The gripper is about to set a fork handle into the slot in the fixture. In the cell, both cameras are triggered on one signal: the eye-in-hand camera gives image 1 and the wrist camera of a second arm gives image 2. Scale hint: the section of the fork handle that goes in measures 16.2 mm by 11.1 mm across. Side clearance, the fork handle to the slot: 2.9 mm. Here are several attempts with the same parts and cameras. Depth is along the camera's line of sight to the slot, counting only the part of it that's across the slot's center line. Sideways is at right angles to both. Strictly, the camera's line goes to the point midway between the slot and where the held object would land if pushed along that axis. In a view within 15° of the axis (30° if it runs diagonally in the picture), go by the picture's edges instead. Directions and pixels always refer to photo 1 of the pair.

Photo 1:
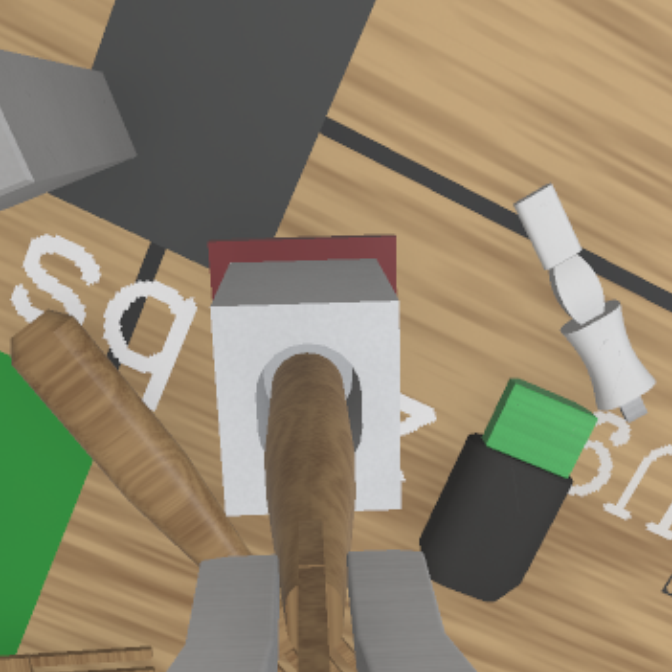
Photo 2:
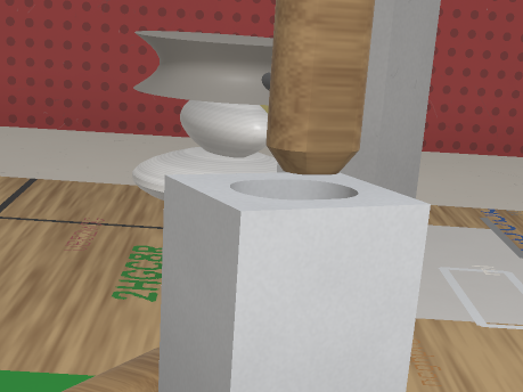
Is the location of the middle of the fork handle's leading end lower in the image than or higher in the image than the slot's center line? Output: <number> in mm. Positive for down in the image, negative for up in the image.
-2.9
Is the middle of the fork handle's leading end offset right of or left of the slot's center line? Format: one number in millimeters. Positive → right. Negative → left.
-0.2
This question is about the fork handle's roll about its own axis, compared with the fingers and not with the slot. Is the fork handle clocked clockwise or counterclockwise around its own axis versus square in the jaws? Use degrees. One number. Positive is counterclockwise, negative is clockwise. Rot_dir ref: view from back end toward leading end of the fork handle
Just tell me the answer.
0
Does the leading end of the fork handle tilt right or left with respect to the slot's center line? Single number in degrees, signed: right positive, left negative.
0
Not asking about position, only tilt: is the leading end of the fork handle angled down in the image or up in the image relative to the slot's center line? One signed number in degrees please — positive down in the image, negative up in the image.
0
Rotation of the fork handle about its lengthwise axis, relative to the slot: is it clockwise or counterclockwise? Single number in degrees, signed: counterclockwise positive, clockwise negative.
0
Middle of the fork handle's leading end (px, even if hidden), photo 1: [308, 398]

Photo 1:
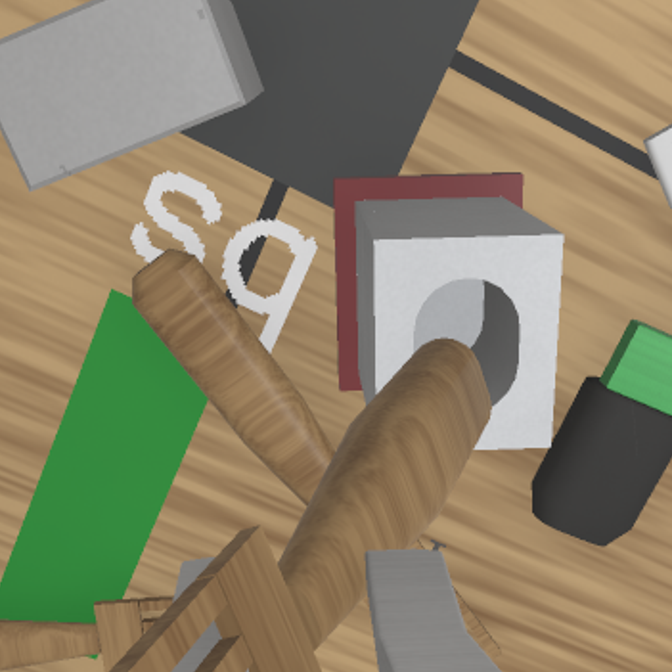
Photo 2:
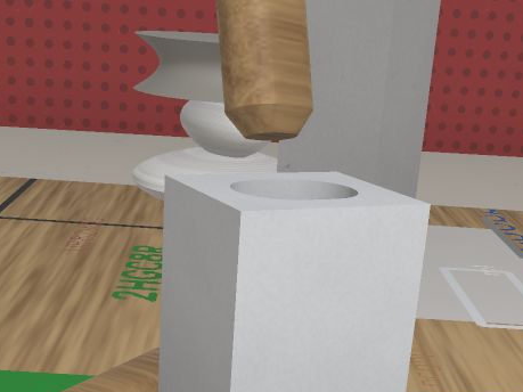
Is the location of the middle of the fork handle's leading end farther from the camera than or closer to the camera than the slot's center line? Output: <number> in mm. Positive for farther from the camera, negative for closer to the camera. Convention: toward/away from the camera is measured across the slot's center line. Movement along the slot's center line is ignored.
1.5
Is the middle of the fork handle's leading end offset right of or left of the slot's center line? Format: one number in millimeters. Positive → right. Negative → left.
-4.3
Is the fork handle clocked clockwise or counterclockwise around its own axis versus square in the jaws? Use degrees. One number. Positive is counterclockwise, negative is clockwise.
20
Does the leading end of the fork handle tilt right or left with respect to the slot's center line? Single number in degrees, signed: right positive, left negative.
16
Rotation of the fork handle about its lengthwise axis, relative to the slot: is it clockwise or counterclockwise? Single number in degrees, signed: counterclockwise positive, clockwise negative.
20
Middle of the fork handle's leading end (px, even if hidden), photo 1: [454, 383]

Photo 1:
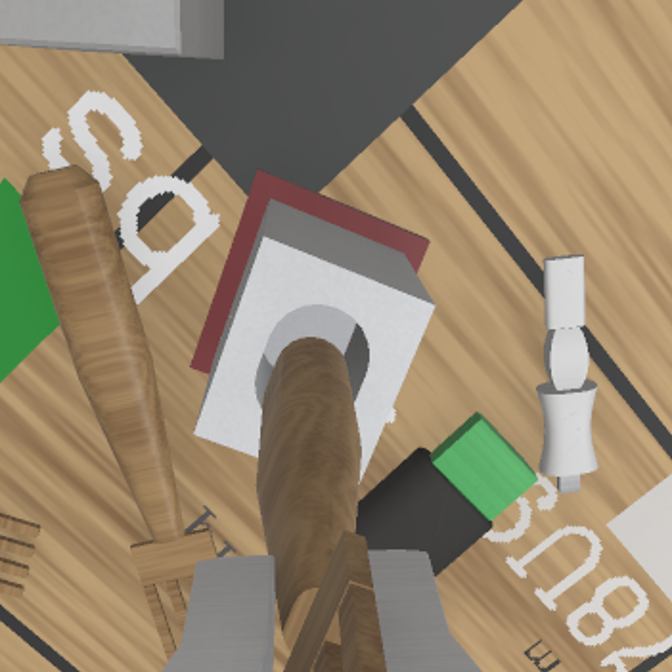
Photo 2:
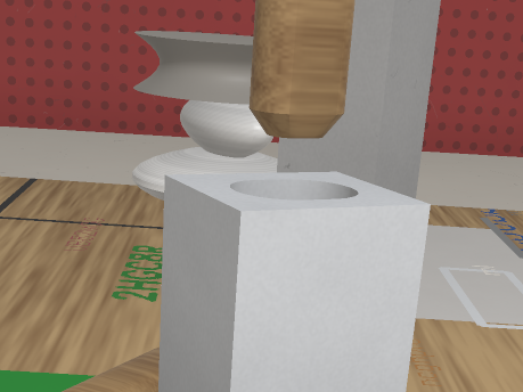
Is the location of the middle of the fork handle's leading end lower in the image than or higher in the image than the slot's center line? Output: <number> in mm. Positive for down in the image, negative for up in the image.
-0.6
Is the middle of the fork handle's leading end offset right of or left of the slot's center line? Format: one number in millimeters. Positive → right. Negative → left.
-1.3
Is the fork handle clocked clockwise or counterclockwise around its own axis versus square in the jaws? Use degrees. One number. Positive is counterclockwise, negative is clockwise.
-23
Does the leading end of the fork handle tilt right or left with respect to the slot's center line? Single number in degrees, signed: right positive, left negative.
0
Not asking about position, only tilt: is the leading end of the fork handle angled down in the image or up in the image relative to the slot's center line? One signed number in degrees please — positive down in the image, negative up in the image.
0
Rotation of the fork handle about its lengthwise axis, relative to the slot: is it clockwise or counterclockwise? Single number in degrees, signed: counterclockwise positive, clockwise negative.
0
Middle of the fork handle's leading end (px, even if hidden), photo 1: [304, 381]

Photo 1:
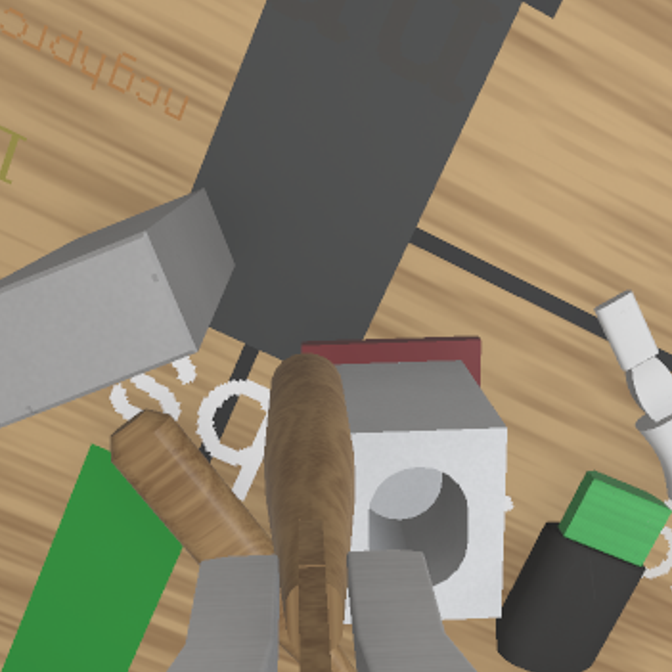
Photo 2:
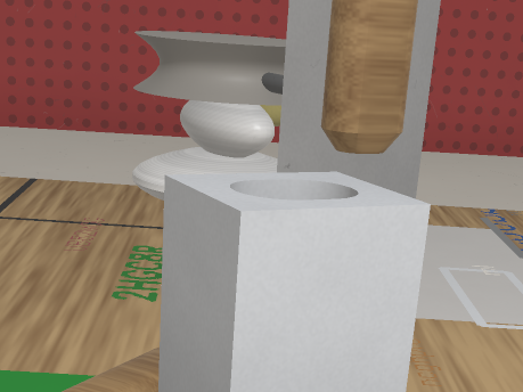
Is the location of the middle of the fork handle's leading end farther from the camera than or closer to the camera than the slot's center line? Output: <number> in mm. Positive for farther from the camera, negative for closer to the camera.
-26.5
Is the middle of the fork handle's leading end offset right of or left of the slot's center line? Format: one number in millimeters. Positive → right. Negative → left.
-13.8
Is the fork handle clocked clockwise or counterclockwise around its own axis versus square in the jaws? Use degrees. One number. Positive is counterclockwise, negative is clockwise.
0
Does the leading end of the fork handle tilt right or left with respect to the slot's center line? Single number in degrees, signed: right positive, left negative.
0
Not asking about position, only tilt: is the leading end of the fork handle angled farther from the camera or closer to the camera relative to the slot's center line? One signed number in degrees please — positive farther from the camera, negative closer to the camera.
0
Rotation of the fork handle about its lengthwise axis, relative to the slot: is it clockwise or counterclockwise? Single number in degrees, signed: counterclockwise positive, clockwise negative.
0
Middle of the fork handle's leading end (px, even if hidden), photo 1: [307, 399]

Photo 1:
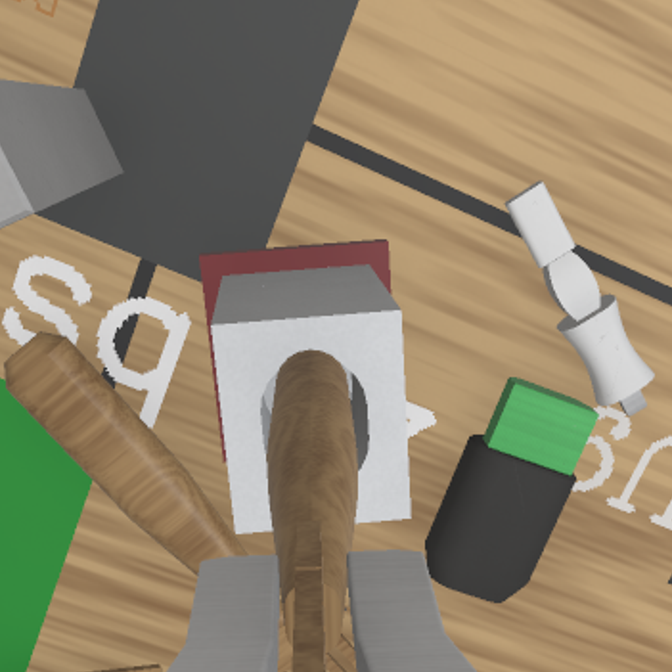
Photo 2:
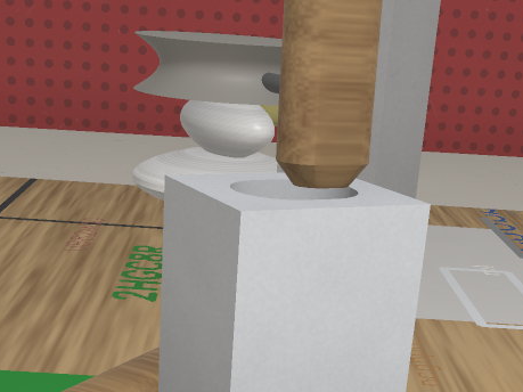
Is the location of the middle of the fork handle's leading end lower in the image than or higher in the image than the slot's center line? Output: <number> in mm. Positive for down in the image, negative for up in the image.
-5.1
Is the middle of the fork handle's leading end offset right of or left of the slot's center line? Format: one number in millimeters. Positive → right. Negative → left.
-0.4
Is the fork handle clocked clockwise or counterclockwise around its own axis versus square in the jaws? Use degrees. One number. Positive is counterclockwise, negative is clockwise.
0
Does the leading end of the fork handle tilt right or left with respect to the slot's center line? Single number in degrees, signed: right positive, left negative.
2
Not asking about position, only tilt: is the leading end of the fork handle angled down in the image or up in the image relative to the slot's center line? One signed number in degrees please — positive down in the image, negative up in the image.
0
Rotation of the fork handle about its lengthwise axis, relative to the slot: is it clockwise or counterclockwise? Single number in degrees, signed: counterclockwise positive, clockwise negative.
-2
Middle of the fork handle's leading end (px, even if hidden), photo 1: [312, 395]

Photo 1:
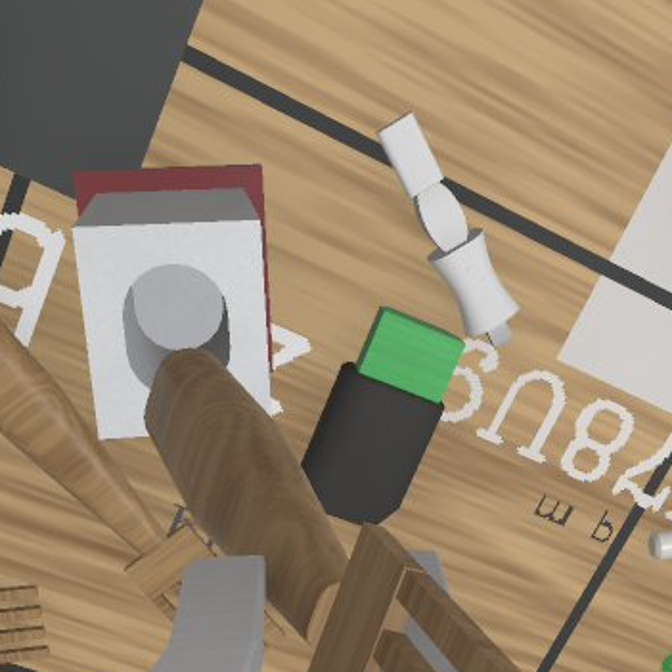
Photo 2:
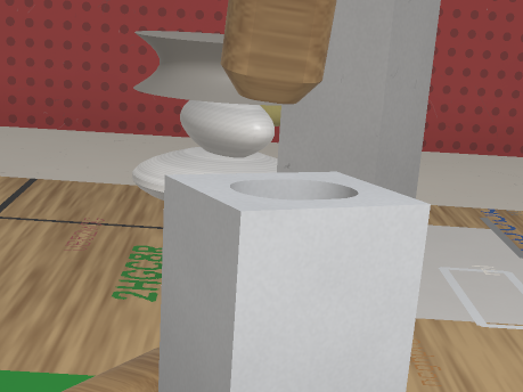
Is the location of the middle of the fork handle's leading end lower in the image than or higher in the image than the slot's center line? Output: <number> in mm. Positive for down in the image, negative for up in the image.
6.2
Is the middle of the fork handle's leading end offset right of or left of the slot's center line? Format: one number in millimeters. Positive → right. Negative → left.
0.2
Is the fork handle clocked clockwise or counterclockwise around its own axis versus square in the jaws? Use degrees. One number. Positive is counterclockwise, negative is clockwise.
-22
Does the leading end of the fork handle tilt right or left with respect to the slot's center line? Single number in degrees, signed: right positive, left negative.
-10
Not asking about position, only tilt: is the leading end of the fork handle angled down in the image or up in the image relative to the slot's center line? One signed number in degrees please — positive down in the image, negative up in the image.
1
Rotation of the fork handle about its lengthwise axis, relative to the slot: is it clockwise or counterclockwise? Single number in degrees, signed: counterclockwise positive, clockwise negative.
-22
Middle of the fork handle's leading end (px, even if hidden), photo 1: [181, 393]
